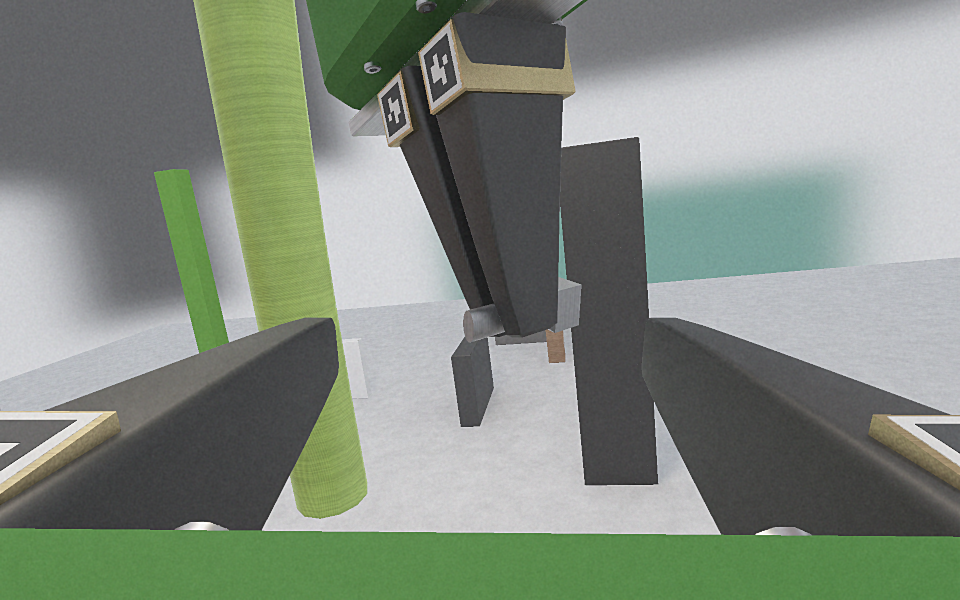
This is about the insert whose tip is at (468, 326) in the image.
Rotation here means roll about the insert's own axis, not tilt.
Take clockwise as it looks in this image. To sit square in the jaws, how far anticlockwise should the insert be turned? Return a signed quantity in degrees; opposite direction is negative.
19
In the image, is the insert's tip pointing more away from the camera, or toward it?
Toward
